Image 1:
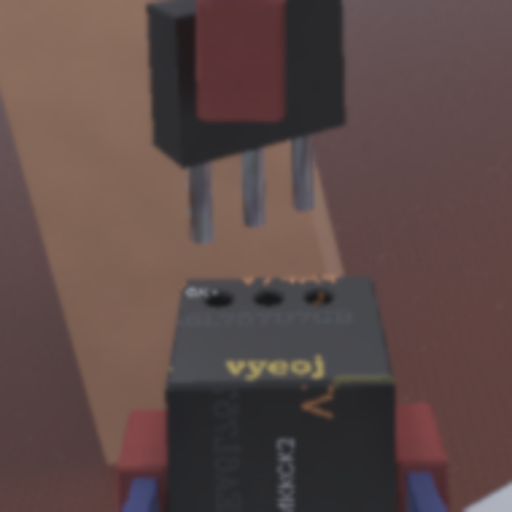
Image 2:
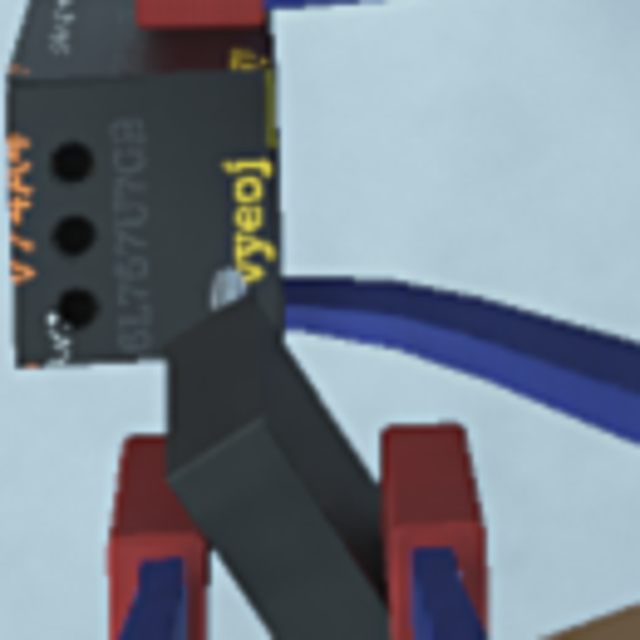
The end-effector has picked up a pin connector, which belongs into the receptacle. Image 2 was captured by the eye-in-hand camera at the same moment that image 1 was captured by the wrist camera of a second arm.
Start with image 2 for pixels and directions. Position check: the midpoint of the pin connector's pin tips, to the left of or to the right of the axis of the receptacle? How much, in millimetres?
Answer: right, 20.5 mm
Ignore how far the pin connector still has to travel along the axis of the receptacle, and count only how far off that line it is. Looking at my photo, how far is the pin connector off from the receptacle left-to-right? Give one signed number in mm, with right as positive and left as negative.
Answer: +20.5 mm
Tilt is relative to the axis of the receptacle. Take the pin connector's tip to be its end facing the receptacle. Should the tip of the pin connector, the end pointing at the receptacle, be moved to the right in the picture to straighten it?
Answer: Yes
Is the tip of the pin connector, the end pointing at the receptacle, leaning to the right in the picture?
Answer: No
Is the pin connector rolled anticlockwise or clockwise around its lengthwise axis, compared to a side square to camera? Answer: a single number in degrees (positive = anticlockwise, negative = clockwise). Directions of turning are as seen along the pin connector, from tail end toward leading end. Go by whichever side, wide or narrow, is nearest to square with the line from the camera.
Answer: 25
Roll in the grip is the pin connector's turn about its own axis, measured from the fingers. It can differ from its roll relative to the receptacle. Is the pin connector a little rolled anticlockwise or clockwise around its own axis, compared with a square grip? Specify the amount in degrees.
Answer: anticlockwise, 30°
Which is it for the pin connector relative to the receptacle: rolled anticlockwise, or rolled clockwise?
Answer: anticlockwise
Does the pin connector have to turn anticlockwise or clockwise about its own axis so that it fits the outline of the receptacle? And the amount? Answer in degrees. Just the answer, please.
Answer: clockwise, 30°
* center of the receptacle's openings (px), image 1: (269, 297)
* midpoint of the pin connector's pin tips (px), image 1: (254, 222)
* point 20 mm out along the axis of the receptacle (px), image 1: (266, 176)
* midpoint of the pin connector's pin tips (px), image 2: (272, 352)
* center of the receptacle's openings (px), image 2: (74, 238)
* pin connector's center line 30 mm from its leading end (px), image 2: (297, 561)
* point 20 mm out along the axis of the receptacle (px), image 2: (58, 336)
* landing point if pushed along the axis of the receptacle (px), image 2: (265, 243)
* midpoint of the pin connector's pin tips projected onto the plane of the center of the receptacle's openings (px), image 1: (258, 375)
